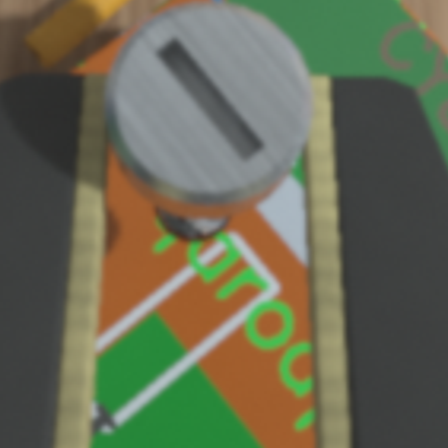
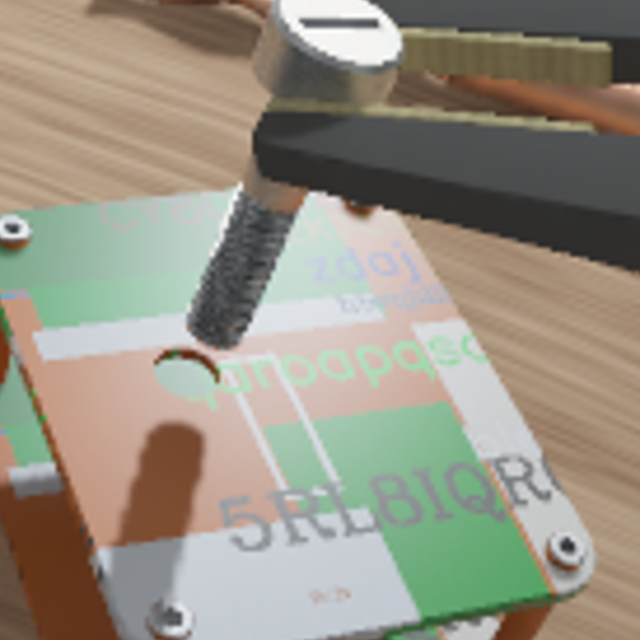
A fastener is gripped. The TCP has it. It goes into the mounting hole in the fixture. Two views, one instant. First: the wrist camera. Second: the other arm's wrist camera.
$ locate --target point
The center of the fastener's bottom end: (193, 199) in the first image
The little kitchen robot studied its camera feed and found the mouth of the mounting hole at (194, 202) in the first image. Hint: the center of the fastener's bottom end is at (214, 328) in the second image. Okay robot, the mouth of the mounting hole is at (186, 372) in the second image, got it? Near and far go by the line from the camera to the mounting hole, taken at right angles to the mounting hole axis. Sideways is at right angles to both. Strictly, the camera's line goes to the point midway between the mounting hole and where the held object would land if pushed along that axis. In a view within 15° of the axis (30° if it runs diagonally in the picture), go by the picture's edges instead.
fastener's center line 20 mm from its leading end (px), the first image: (198, 165)
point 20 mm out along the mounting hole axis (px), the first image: (193, 151)
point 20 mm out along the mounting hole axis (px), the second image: (217, 258)
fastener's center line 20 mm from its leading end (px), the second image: (264, 210)
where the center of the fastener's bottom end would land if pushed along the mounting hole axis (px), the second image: (199, 378)
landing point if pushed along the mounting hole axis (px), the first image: (193, 219)
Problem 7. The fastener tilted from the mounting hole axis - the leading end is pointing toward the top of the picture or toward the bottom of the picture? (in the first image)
up
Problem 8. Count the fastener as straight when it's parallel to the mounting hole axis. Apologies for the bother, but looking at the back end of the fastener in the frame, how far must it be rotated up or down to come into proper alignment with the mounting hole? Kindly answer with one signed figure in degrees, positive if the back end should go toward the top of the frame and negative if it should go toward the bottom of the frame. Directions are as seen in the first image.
+6°
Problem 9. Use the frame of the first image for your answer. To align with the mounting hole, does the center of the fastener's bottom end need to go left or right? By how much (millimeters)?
0.1 mm right
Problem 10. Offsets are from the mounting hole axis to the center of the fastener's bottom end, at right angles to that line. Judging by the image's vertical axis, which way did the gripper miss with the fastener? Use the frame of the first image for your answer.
Down
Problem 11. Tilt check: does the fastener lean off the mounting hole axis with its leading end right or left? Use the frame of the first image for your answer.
left
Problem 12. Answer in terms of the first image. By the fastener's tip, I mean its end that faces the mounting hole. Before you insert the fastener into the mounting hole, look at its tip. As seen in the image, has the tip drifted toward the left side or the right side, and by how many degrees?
The left side, 2 degrees
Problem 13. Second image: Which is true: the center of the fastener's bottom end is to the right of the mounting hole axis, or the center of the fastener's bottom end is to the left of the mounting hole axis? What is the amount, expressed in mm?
1.8 mm right
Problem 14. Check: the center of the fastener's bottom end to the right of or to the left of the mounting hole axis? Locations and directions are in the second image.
right
